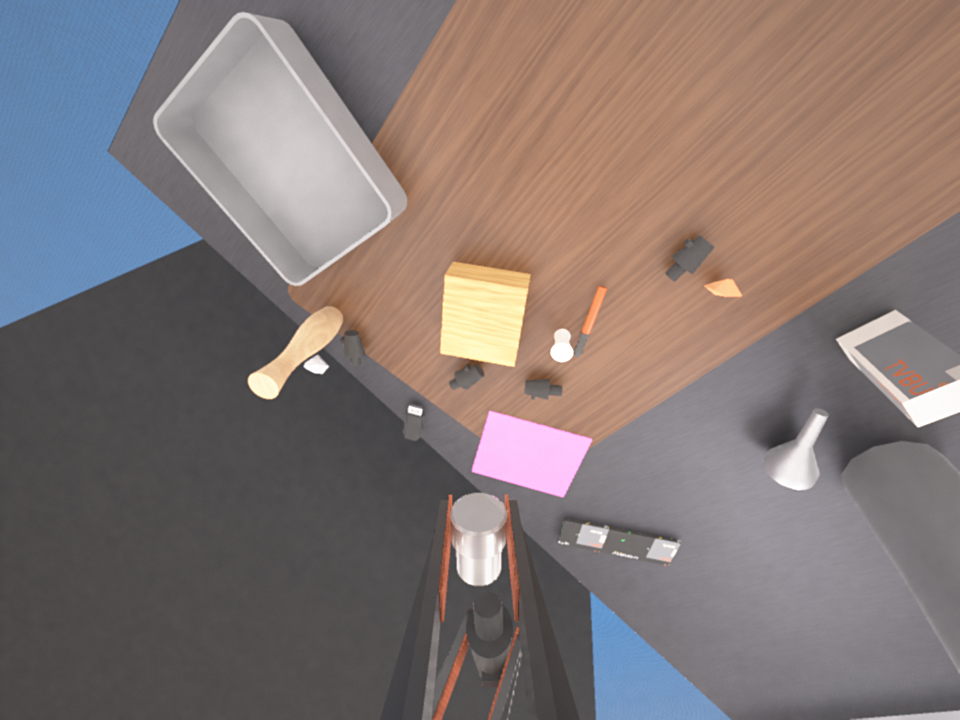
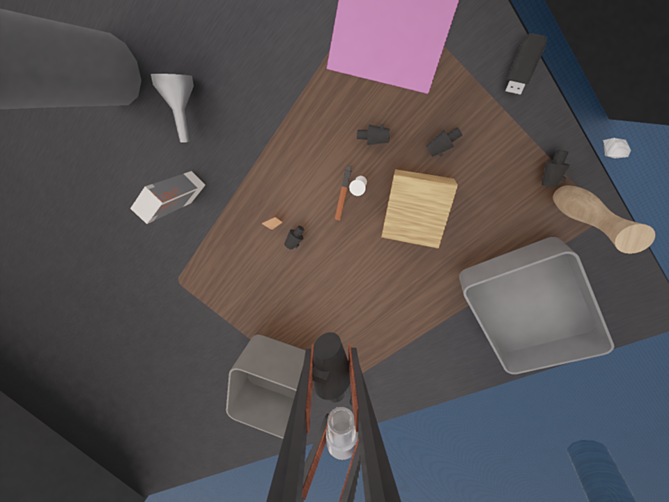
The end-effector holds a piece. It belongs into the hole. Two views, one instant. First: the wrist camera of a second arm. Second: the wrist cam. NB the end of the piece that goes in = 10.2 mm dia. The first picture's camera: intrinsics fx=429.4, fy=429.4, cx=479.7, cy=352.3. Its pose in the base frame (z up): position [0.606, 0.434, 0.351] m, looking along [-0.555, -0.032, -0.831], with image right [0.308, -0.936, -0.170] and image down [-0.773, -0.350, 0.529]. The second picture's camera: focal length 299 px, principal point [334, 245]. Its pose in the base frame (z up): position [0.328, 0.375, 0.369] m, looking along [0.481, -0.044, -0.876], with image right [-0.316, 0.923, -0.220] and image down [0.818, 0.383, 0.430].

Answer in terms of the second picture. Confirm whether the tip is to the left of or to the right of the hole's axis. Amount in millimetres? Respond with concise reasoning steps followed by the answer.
Tip at [335, 392], hole at [341, 420]
Gap along the axis ≈ 20.9 mm
Pushed straight in, it lands at [337, 415]
Its miss has a component of 4.0 px left
Scale that way ≈ 1.94 px/mm
Offset = 4.0 / 1.94 = 2.1 mm
Answer: 2.1 mm left
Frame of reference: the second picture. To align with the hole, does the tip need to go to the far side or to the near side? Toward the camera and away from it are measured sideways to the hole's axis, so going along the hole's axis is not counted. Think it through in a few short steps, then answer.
The second picture: tip at [335, 392], hole at [341, 420]
The first picture: tip at [487, 604], hole at [478, 566]
Let g be the gap along the axis, d the offset away from the second picture's camera, and s the offset to the right in the second picture
s ≈ -2.1 mm
In the second picture it looks 11.5 mm out along the axis: 0.45 g + 0.89 d + 0.01 s = 11.5
In the first picture it looks 11.9 mm out along the axis: 0.62 g - 0.71 d - 0.34 s = 11.9
Solving: g = 20.8 mm, d = 2.4 mm
Answer: Near side
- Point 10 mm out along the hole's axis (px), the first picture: [479, 587]
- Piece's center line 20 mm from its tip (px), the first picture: [490, 641]
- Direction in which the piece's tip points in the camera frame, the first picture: [-0.06, -0.91, -0.41]
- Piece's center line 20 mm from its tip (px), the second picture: [330, 366]
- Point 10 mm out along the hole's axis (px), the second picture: [340, 409]
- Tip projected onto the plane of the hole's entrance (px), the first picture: [487, 563]
